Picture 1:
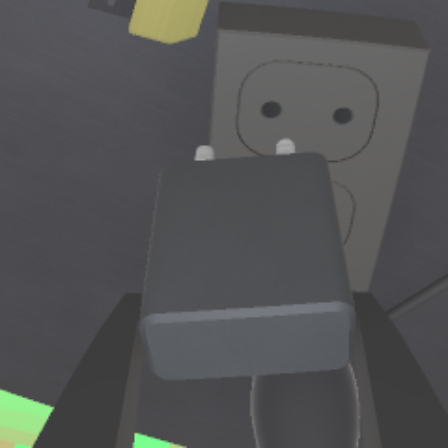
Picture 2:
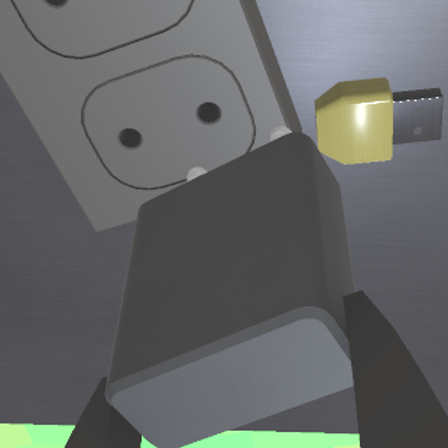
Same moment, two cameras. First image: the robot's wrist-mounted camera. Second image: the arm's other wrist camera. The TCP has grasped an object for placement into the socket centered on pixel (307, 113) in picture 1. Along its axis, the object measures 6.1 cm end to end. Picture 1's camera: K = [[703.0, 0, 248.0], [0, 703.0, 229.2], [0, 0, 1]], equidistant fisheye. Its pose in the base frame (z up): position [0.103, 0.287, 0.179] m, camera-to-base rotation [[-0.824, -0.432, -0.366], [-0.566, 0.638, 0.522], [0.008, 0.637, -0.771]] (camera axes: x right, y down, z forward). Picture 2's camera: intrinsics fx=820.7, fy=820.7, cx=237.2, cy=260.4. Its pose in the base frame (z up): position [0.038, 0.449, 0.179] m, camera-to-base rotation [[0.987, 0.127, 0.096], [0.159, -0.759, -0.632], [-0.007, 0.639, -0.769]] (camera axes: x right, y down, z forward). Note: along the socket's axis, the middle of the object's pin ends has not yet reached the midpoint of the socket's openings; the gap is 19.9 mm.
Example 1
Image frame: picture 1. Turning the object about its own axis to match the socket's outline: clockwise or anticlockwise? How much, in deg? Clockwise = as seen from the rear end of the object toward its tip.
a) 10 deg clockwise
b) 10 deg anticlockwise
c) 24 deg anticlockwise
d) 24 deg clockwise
a
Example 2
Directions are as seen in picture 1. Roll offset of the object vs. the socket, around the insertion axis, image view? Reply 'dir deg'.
ccw 10
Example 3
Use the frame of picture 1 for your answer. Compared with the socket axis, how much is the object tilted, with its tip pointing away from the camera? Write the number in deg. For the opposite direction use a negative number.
0
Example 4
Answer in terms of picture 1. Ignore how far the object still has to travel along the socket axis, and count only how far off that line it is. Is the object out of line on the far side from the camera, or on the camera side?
On the camera side, 3.5 mm.
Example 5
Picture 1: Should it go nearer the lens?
No
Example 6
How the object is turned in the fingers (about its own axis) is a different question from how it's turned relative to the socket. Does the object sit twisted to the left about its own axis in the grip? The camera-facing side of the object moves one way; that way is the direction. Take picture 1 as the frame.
Yes
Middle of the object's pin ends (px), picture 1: (245, 148)
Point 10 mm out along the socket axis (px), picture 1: (310, 133)
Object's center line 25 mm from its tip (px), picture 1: (246, 214)
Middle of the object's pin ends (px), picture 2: (239, 155)
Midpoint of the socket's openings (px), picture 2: (168, 126)
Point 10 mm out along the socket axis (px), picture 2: (165, 150)
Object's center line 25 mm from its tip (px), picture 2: (237, 232)
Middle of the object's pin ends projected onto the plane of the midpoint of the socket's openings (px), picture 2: (239, 105)
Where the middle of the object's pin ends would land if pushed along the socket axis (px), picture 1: (244, 107)
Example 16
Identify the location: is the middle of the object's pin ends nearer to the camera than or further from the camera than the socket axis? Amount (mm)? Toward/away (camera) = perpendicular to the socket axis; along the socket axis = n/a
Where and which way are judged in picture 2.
6.7 mm nearer
